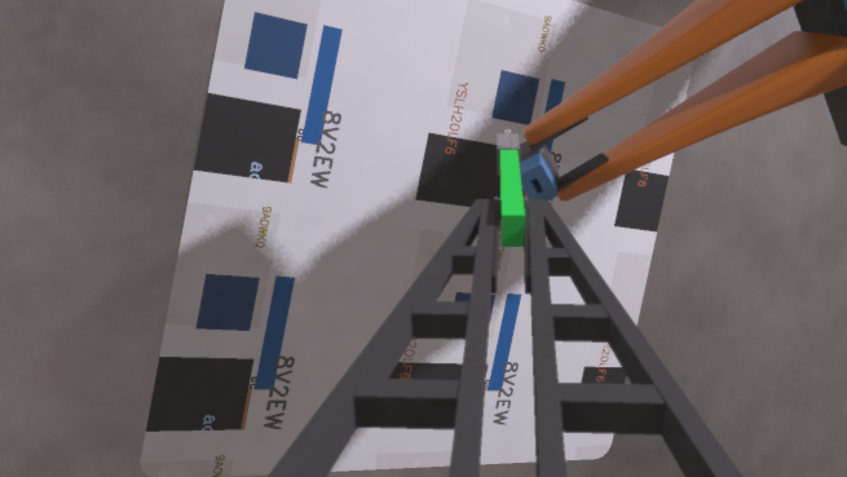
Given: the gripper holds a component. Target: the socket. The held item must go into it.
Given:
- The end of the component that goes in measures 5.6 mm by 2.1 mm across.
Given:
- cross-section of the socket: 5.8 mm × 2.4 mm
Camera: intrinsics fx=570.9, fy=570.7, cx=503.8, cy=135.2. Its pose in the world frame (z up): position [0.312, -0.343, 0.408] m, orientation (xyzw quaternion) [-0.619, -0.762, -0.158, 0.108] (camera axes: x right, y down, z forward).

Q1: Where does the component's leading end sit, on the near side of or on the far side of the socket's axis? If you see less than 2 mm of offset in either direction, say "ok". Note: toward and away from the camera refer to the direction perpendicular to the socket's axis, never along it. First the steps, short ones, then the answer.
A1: Tip at [507, 137], socket at [537, 186]
Gap along the axis ≈ 2.1 mm
Pushed straight in, it lands at [507, 134]
Its miss has a component of 52.2 px to the near side
Scale that way ≈ 2.68 px/mm
Offset = 52.2 / 2.68 = 19.5 mm
Answer: Near side
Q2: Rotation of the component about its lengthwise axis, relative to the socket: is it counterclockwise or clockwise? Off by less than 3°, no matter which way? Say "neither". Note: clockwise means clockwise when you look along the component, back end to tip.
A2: Clockwise
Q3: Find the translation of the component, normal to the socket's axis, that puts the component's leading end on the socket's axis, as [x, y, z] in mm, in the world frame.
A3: [15.4, 15.3, -0.7]
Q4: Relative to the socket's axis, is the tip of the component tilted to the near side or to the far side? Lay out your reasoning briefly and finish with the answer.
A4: If it were straight, the component would be seen about 22° from end-on
It's seen about 19° from end-on
Its back end leans 22 - 19 = 3° to the near side, so its tip points to the far side
Answer: Far side
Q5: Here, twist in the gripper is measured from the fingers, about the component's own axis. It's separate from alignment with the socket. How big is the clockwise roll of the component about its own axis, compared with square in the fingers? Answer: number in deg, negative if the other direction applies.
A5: 0
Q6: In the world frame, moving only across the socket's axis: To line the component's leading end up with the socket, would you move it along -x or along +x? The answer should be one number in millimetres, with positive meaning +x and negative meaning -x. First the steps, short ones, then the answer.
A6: Move right ≈ 9.5 mm, along [-0.25, 0.89, 0.38]
Move to the far side ≈ 19.5 mm, along [0.91, 0.35, -0.22]
x: 9.5 × -0.25 + 19.5 × 0.91 = 15.4 mm
Answer: 15.4
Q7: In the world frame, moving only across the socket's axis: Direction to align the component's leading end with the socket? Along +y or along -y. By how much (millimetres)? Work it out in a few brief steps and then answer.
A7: Move right ≈ 9.5 mm, along [-0.25, 0.89, 0.38]
Move to the far side ≈ 19.5 mm, along [0.91, 0.35, -0.22]
y: 9.5 × 0.89 + 19.5 × 0.35 = 15.3 mm
Answer: +y, 15.3 mm
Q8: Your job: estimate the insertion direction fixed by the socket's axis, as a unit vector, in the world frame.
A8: [-0.33, 0.29, -0.90]
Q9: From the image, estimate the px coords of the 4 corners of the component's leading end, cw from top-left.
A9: [504, 129], [510, 129], [510, 145], [503, 145]
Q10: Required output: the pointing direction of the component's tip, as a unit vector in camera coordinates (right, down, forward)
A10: [-0.02, -0.33, 0.94]
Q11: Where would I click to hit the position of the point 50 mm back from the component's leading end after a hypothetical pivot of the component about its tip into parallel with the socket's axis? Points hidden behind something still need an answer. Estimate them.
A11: [505, 210]
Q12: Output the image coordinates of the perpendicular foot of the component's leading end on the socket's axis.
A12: [537, 188]
